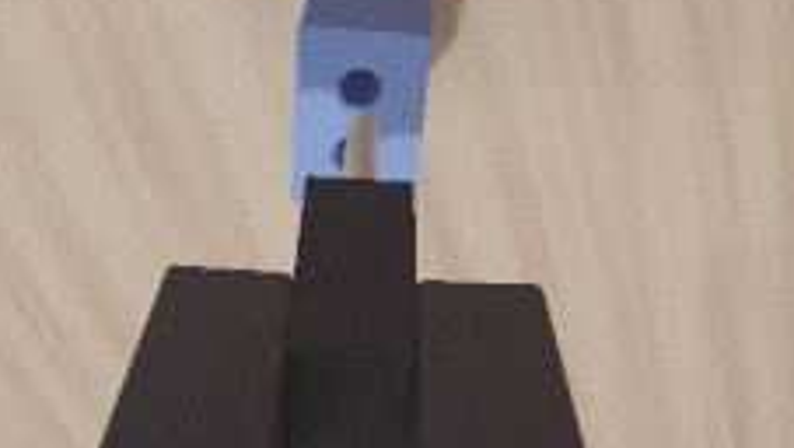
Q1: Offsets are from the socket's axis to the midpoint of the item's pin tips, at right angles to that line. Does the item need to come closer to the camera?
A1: No.
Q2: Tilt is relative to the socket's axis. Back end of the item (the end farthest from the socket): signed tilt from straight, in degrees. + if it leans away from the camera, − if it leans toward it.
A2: 2°
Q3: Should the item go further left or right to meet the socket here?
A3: left
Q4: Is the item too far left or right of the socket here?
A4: right
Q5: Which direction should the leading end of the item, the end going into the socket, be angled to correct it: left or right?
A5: right
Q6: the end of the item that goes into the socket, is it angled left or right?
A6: left
